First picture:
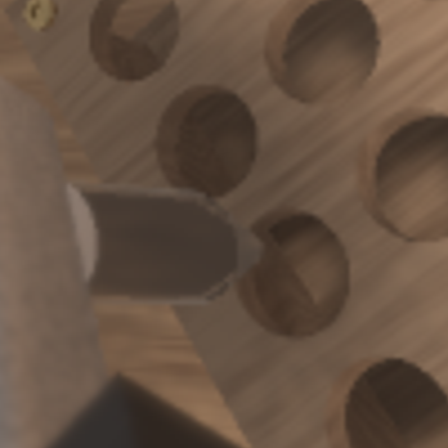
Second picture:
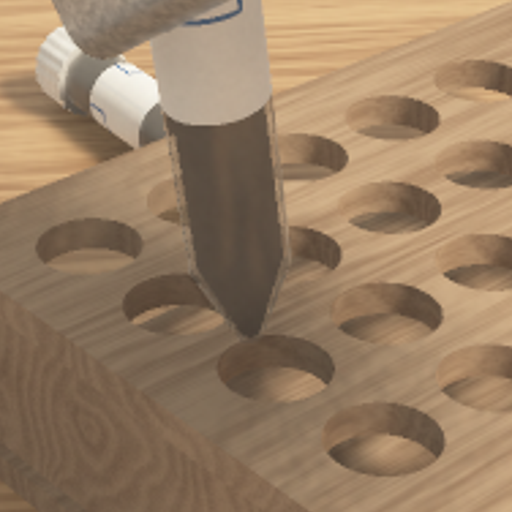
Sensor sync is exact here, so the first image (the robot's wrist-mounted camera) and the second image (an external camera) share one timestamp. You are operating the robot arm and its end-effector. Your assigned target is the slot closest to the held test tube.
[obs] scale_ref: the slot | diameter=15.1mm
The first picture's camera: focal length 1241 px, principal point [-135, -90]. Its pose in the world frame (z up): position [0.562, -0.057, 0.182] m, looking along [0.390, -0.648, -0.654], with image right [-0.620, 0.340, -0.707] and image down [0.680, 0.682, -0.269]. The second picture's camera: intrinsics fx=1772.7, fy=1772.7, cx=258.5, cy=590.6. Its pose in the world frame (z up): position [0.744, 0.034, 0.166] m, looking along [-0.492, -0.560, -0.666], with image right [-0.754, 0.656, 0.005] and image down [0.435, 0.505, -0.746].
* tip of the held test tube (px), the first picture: [251, 249]
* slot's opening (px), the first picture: [289, 272]
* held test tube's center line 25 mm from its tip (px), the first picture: [112, 244]
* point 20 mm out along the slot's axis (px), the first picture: [202, 258]
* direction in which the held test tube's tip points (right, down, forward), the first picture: [0.79, 0.18, 0.58]
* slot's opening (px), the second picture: [275, 367]
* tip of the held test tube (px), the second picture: [250, 335]
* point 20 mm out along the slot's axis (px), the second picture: [277, 230]
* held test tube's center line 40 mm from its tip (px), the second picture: [209, 51]
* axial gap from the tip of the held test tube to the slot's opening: 4 mm
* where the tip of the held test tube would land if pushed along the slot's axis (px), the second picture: [250, 359]
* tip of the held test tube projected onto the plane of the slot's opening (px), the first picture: [266, 252]
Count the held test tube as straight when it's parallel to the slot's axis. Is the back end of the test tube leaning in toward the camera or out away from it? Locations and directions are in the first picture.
away
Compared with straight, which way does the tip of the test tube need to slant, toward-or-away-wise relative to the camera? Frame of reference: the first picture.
Away from the camera
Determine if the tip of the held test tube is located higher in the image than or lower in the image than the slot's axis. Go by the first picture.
higher
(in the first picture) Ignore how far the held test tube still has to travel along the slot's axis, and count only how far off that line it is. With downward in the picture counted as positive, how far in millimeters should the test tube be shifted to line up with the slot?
+2 mm
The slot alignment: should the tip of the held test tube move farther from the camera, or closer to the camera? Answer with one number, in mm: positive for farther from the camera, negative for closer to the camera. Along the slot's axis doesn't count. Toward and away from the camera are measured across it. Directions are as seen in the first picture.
-3
